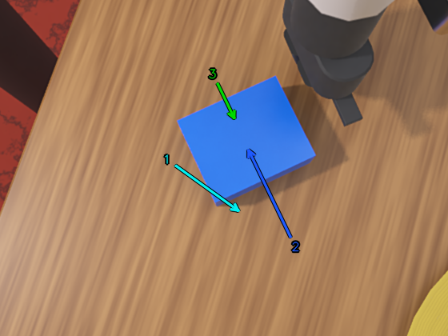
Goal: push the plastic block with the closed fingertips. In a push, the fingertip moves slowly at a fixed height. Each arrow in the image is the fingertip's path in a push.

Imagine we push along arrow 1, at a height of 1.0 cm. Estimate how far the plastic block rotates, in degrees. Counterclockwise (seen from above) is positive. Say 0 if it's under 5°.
23
